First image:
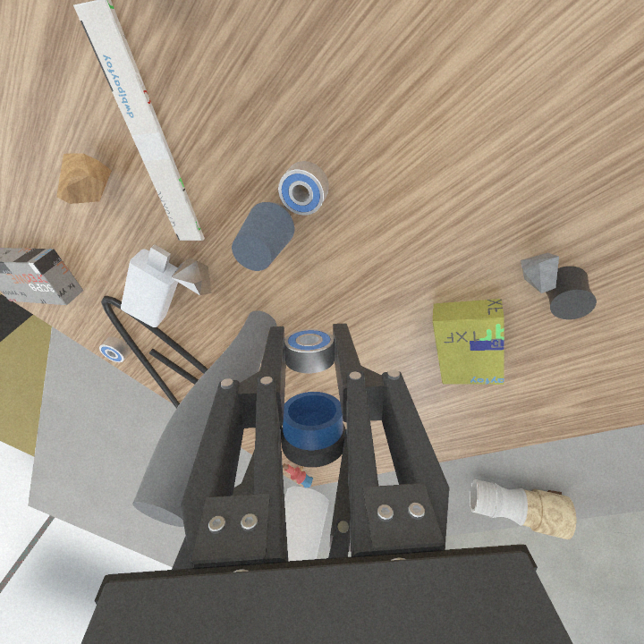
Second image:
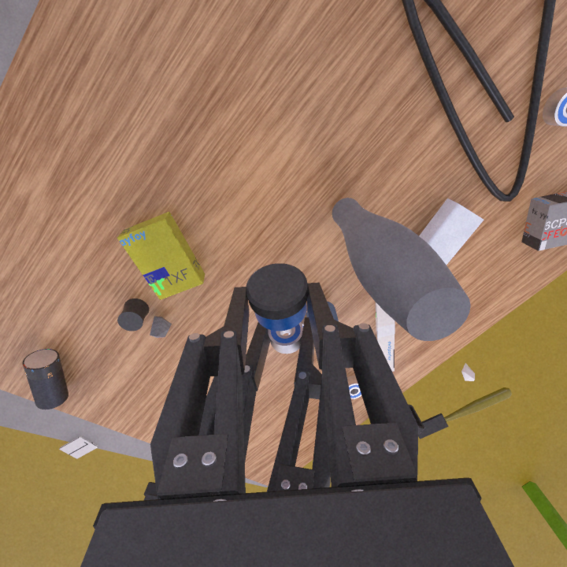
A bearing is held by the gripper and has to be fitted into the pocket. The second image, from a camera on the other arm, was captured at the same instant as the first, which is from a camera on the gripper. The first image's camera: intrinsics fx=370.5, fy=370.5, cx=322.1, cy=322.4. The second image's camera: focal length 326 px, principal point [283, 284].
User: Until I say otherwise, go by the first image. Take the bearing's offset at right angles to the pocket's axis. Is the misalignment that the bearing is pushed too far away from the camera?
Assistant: Yes
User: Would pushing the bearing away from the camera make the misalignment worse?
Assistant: Yes
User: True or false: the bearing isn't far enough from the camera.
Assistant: False
